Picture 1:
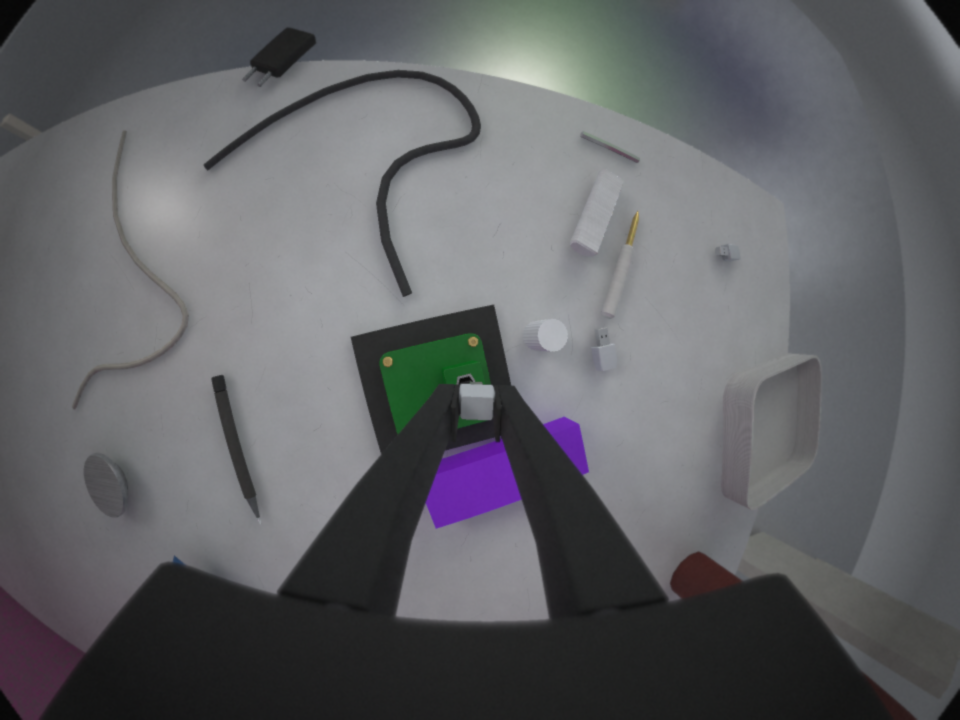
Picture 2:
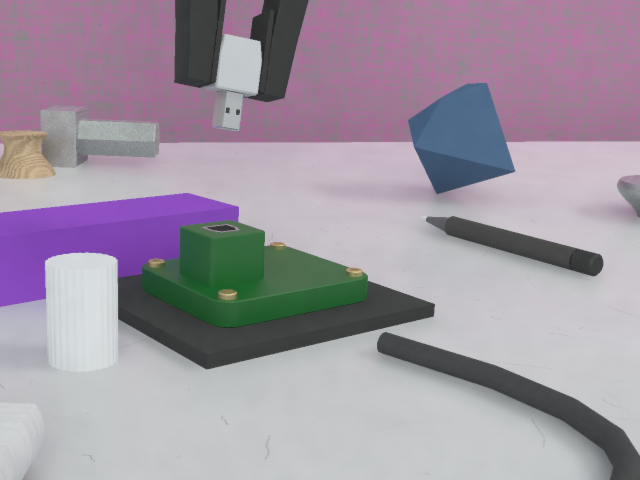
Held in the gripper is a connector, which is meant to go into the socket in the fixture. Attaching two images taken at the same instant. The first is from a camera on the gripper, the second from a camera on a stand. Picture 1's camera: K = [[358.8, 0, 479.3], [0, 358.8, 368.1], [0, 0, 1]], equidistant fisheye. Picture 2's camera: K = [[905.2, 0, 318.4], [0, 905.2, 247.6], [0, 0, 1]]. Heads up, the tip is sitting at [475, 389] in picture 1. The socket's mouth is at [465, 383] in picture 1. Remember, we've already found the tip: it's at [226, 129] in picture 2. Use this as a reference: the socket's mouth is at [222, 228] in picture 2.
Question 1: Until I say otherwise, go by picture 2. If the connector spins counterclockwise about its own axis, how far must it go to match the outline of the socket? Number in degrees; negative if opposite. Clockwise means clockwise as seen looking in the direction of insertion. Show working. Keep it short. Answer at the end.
Across its tip, its midline runs from [215, 127] to [238, 131]
Matched to the socket, that would run from [216, 127] to [236, 131]
So it's rolled about 15° clockwise
=> 15
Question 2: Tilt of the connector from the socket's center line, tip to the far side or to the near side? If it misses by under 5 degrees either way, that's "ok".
near side
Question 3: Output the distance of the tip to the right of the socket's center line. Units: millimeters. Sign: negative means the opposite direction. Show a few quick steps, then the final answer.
Tip at [226, 129], socket at [222, 228]
Gap along the axis ≈ 33.5 mm
Pushed straight in, it lands at [224, 229]
Its miss has a component of 2.7 px right
Scale that way ≈ 2.99 px/mm
Offset = 2.7 / 2.99 = 0.9 mm
=> 0.9
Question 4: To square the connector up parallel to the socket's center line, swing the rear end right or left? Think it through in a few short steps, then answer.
Tip at [226, 129]
20 mm back along its center line: [234, 67]
If it were straight, that would be at [228, 66]
The difference has a component of 6.6 px right
At about 3.1 px/mm, that's 6.6 / 3.1 = 2.1 mm
Its rear end leans asin(2.1 / 20) = 6° that way, so its tip points left
=> left
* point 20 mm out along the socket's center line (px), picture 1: [471, 388]
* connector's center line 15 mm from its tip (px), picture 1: [476, 398]
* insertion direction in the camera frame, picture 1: [-0.19, -0.08, 0.98]
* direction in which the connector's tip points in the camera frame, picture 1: [-0.03, -0.21, 0.98]
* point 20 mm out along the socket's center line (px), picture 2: [223, 169]
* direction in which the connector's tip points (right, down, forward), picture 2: [-0.13, 0.99, 0.04]
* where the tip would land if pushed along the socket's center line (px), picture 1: [465, 381]
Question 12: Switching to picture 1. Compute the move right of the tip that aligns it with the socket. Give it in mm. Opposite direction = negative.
0.5
